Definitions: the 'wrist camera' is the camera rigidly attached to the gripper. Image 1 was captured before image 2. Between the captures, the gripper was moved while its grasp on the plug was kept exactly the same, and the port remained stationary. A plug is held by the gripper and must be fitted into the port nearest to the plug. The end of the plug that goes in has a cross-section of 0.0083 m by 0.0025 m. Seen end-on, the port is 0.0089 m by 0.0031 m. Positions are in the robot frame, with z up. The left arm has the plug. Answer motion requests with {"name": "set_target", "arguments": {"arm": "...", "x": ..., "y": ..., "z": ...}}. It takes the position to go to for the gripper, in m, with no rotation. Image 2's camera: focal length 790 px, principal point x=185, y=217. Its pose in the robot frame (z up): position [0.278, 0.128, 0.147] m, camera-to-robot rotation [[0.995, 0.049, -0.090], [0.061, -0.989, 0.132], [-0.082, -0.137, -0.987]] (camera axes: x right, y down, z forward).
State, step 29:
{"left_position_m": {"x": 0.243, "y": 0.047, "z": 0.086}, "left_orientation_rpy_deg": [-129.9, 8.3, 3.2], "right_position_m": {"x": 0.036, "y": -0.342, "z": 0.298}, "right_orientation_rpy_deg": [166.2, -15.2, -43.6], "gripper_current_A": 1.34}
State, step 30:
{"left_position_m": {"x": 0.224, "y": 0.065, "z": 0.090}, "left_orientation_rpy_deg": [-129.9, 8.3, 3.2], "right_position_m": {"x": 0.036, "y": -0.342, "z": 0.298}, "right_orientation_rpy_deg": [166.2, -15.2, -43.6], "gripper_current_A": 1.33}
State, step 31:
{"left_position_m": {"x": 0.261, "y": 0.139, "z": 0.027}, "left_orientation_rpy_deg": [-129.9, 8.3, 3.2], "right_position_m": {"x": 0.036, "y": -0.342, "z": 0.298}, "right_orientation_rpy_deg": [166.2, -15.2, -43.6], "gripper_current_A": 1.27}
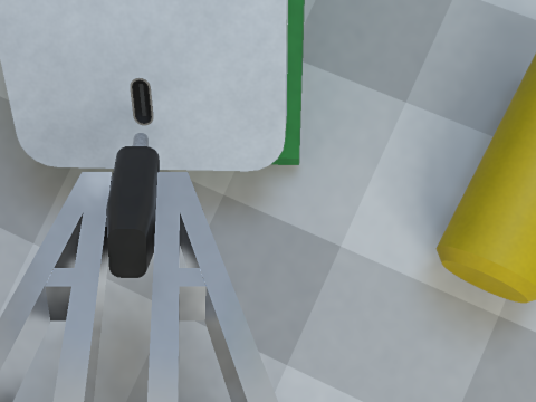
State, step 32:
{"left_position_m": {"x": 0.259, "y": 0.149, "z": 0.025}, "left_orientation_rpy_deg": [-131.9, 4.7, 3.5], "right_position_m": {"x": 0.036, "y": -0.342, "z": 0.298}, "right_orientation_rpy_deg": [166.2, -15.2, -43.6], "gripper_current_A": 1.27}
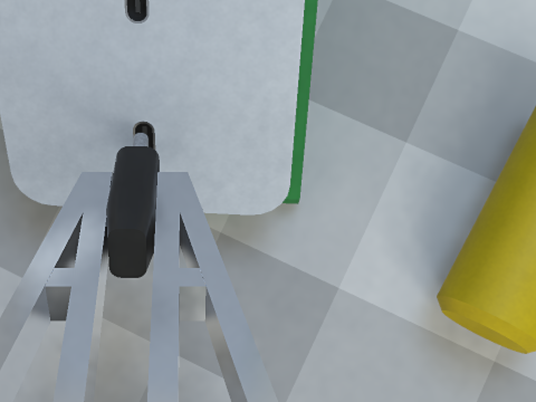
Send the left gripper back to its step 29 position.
{"name": "set_target", "arguments": {"arm": "left", "x": 0.243, "y": 0.047, "z": 0.086}}
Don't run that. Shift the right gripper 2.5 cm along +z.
{"name": "set_target", "arguments": {"arm": "right", "x": 0.036, "y": -0.342, "z": 0.323}}
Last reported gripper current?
1.27 A
